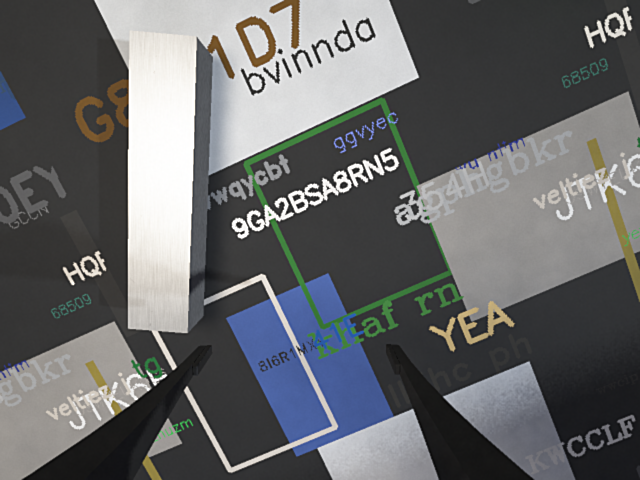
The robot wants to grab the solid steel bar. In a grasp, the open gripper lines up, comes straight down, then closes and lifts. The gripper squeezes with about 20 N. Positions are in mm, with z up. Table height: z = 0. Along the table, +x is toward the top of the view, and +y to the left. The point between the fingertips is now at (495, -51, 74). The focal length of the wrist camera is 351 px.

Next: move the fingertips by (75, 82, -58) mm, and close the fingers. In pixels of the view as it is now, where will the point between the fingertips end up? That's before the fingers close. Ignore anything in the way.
(168, 189)

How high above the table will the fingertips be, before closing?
17 mm

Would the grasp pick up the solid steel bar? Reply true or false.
true
